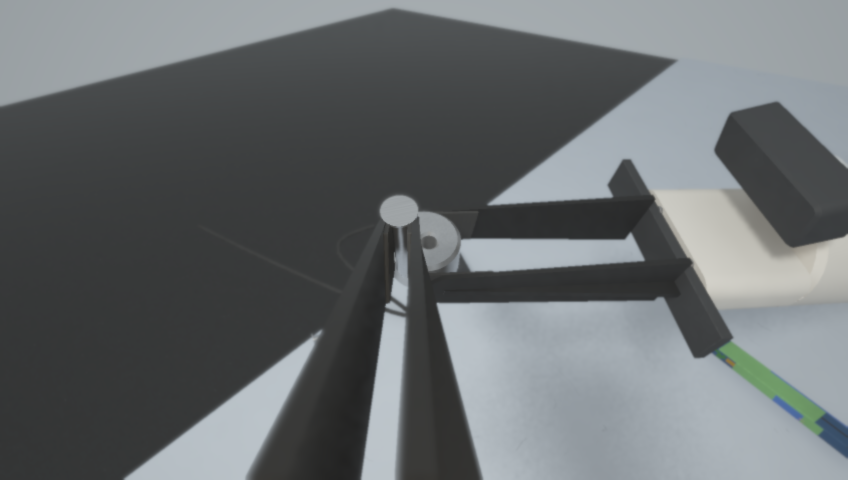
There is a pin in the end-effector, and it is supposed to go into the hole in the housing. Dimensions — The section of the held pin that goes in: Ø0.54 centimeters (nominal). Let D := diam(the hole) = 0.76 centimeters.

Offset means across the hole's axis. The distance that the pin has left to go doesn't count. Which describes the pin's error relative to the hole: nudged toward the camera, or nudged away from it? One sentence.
It's nudged toward the camera.
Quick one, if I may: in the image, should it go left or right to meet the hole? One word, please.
right
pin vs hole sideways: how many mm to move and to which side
10.7 mm, right
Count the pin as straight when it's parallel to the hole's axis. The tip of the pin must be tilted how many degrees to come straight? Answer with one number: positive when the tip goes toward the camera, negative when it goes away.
+4°
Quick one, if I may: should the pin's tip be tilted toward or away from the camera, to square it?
Toward
